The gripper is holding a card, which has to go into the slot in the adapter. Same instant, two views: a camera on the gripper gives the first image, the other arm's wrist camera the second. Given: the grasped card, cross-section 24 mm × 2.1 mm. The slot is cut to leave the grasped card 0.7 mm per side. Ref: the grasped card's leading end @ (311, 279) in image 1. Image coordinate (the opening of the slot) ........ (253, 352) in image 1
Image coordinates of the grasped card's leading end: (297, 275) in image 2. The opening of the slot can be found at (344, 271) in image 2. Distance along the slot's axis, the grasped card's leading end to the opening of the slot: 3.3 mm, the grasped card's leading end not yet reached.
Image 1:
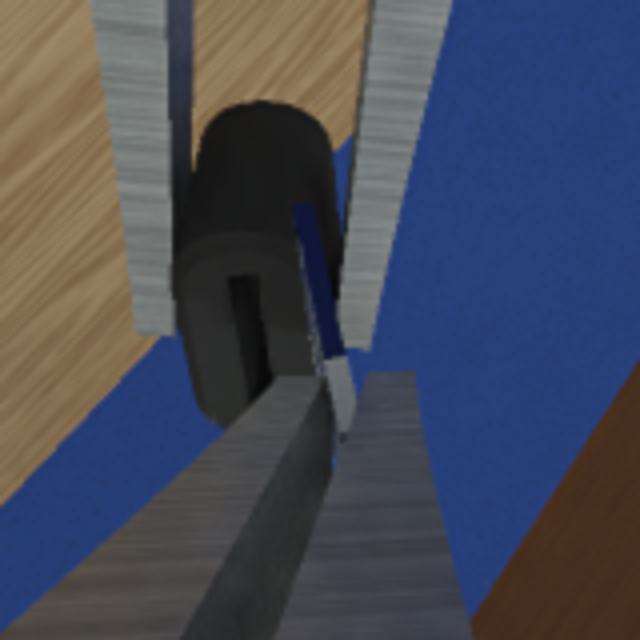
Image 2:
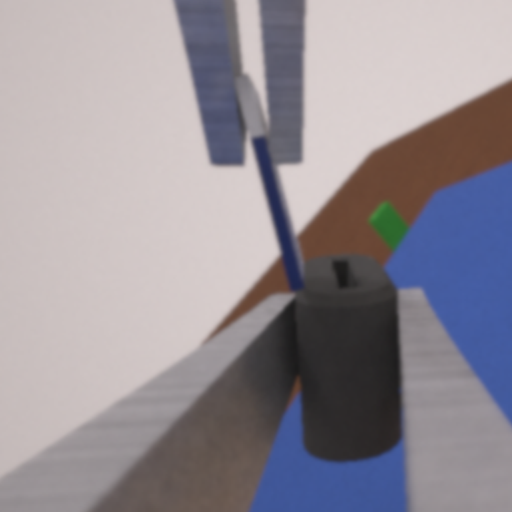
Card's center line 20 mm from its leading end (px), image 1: (339, 412)
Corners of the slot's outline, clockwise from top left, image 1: (226, 278), (255, 278), (277, 418), (251, 419)
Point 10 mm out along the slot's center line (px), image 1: (244, 413)
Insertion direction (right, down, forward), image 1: [-0.09, -0.63, 0.77]
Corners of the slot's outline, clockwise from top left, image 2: (331, 258), (347, 257), (359, 286), (339, 287)
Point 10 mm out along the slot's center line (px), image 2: (342, 220)
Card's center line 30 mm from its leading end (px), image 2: (250, 97)
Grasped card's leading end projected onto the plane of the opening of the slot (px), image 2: (298, 294)
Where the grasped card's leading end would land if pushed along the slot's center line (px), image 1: (313, 261)
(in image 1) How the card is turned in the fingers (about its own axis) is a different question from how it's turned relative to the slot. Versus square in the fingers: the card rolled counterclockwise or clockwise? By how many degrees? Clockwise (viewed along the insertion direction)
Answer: 0 degrees
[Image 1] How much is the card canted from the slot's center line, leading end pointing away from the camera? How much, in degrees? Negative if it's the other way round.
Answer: 0
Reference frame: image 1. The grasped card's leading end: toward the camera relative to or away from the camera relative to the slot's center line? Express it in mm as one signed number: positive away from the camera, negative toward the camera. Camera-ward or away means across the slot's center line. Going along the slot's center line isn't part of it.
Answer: -16.4
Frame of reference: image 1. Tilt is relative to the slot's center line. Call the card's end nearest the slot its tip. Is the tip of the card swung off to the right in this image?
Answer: No.
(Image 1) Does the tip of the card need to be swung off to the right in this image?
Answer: Yes.
